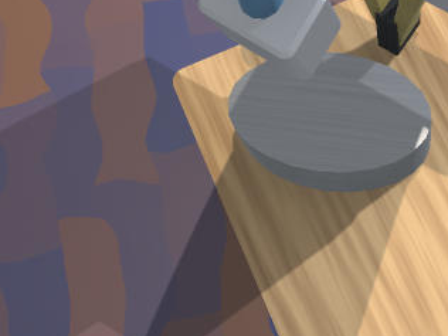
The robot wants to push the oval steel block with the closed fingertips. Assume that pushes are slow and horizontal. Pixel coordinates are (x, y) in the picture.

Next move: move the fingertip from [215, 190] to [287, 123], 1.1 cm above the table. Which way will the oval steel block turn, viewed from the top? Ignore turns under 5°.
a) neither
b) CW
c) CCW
b
